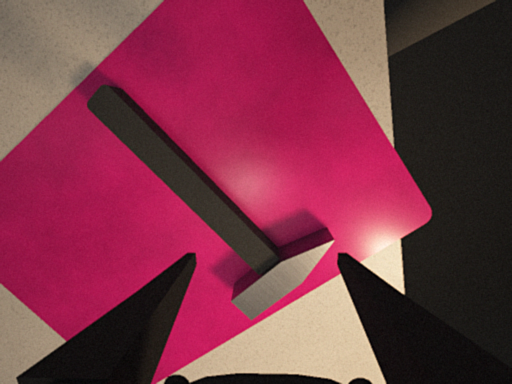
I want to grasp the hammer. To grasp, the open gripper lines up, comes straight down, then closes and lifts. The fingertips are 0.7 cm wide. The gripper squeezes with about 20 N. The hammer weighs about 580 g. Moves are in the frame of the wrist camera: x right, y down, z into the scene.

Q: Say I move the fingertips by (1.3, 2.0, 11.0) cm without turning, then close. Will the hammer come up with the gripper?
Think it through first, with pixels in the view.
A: Open fingertips: (238, 248) and (313, 248)
Their height above the table: 1.1 cm
Way in: a finger hits the hammer at (316, 260).
Answer: No

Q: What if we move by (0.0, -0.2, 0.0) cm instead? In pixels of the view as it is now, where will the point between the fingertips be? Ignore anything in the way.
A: (266, 253)

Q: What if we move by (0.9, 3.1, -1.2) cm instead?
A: (287, 334)

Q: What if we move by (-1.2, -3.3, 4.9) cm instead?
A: (245, 190)
